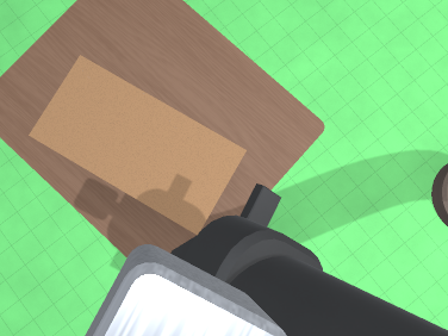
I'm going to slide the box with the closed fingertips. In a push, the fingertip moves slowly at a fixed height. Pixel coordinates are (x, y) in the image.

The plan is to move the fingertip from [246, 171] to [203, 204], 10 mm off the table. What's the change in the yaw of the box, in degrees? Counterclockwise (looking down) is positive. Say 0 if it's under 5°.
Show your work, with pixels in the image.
In the image, it goes mostly left.
The center of mass is at [142, 151]. Projected to the push's height, it's at [145, 156].
The push's line passes below the center of mass.
Pushing left, below the center of mass, turns it clockwise.
Answer: -9
